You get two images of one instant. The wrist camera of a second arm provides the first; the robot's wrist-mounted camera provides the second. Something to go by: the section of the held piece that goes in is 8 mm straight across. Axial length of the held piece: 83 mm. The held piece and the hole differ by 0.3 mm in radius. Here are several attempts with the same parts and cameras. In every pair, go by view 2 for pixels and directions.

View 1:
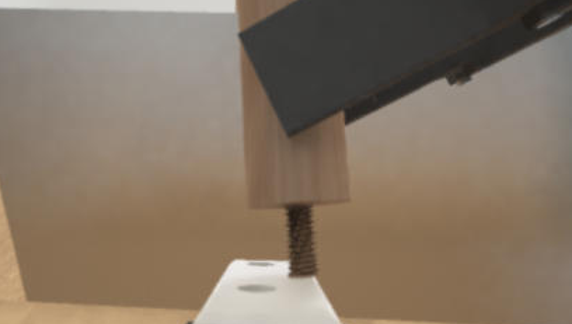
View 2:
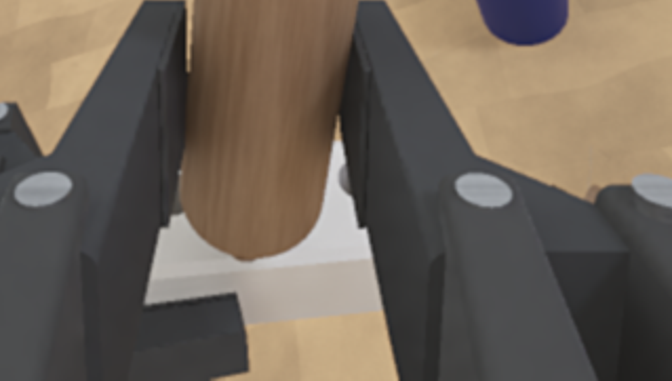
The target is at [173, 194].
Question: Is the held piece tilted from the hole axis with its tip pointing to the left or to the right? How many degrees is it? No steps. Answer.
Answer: Left, 4 degrees
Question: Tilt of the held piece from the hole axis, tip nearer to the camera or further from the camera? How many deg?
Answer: Nearer, 5 degrees
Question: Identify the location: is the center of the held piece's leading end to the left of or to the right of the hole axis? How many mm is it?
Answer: Right, 13.2 mm
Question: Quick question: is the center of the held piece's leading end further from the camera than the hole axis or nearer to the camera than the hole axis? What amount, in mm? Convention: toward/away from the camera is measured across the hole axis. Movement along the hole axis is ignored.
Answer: Nearer, 11.1 mm
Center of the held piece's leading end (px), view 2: [245, 242]
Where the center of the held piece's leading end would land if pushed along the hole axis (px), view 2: [245, 244]

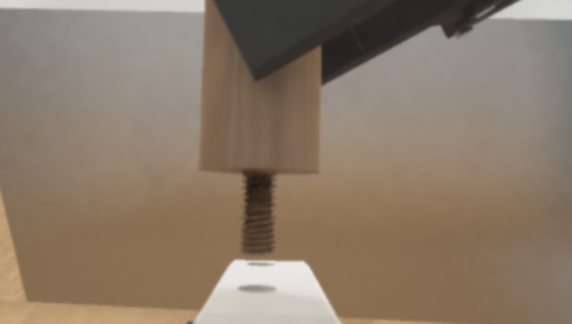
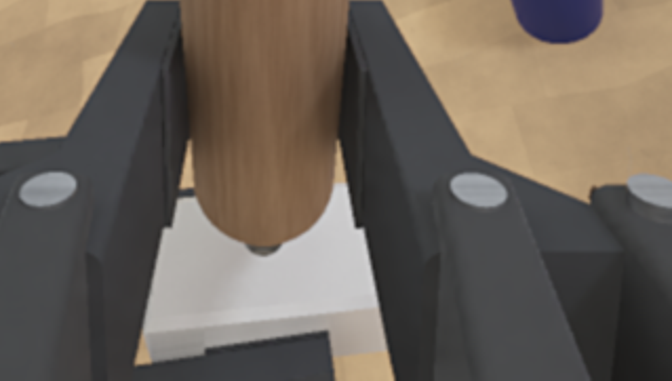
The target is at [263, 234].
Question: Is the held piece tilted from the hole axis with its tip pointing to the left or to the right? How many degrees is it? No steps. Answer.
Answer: 0 degrees
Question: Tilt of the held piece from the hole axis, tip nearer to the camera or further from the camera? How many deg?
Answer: 0 degrees
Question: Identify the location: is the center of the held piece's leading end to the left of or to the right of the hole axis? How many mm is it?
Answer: 0.0 mm
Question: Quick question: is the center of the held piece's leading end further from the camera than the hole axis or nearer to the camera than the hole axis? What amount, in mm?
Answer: 0.0 mm
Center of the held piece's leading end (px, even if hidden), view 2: [263, 217]
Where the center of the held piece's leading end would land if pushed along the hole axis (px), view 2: [263, 234]

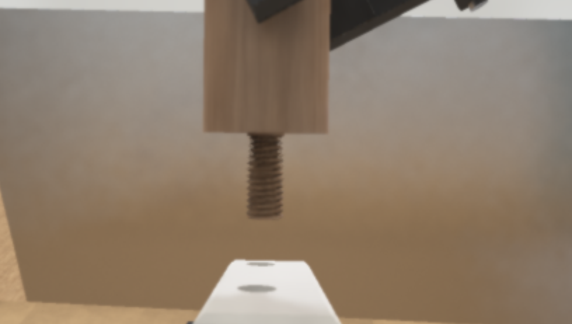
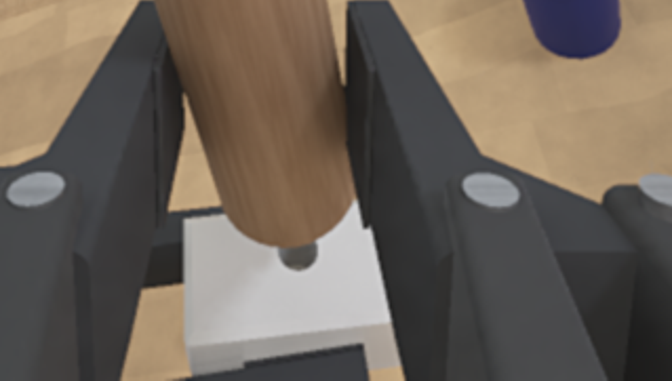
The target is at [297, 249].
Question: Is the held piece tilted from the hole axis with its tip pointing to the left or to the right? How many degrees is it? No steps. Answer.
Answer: Right, 8 degrees
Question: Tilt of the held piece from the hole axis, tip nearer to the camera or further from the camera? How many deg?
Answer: Further, 1 degree
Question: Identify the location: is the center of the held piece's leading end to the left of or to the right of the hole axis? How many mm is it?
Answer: Right, 0.1 mm
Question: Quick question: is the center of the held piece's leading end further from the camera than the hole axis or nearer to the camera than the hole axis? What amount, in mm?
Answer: Nearer, 1.3 mm
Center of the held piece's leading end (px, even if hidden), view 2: [298, 220]
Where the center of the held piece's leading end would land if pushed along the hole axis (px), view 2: [298, 256]
